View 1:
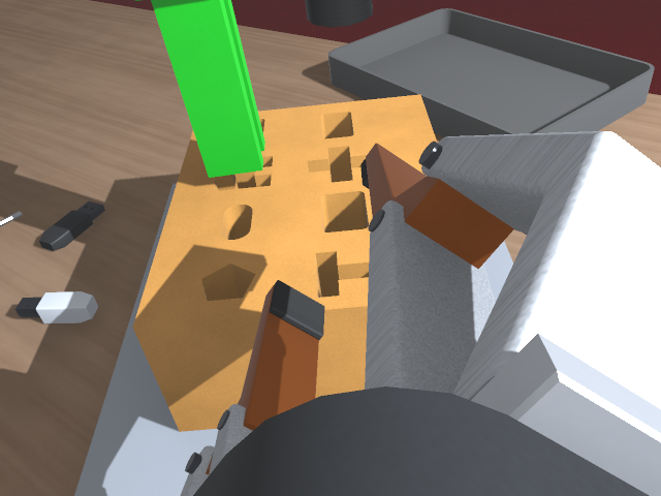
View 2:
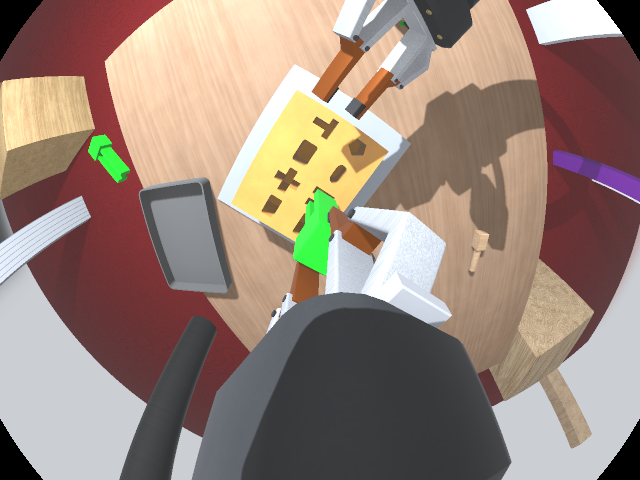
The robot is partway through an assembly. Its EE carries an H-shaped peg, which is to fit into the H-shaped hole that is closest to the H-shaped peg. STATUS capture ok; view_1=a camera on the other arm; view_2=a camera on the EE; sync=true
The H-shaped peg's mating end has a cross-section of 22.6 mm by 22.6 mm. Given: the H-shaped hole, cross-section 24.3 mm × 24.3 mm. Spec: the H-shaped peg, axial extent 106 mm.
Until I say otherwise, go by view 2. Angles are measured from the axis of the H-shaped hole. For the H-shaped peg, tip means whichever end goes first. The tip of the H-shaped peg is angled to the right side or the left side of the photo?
It is angled to the left side.
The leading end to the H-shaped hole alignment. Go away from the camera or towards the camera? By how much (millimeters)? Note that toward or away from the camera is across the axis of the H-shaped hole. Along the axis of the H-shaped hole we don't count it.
0.3 mm towards
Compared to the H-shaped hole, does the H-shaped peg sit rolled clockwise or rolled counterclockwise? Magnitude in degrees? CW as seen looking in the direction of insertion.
0°
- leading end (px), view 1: (237,159)
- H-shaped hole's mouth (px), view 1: (244,172)
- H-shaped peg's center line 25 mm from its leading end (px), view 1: (222,106)
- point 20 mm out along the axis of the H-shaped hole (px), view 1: (234,131)
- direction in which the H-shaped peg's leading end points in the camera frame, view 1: [0.14, 0.75, 0.65]
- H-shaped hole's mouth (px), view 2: (319,200)
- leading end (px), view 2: (320,203)
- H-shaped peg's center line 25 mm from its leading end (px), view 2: (321,210)
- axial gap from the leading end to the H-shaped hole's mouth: 7.2 mm
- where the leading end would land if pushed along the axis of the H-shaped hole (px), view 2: (320,201)
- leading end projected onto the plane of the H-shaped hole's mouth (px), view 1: (241,173)
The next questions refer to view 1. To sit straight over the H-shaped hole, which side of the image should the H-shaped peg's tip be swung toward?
Left
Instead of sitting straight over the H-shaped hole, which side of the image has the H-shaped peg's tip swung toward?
Right
